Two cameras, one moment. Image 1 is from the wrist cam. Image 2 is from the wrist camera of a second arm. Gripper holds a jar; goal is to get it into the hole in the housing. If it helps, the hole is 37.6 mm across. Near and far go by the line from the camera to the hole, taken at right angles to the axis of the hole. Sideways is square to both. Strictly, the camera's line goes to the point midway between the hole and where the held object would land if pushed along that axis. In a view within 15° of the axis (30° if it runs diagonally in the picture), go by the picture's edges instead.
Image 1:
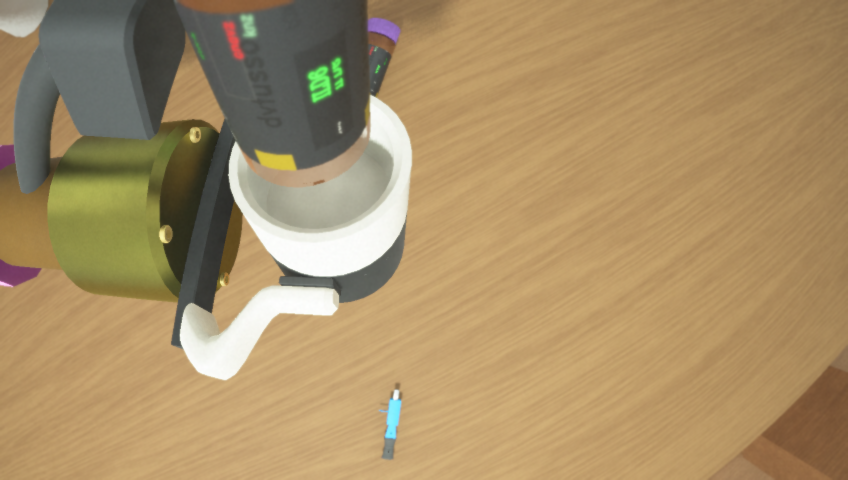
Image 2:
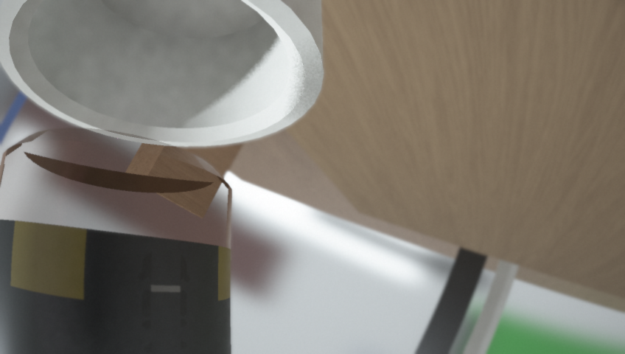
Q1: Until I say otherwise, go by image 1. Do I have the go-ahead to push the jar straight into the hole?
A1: Yes. It's lined up and straight, so slide it straight in.
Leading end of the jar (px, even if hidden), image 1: (306, 134)
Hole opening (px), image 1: (318, 155)
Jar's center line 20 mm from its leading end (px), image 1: (291, 73)
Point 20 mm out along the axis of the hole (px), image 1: (306, 104)
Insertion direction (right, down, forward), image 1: [-0.07, 0.38, 0.92]
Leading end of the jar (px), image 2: (118, 169)
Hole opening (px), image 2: (150, 85)
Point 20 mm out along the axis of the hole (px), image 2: (129, 236)
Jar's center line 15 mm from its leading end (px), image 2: (108, 294)
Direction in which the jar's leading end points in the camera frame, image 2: [-0.01, -0.96, 0.27]
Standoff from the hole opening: 12.0 mm
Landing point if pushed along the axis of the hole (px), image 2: (134, 83)
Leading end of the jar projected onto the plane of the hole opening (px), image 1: (313, 162)
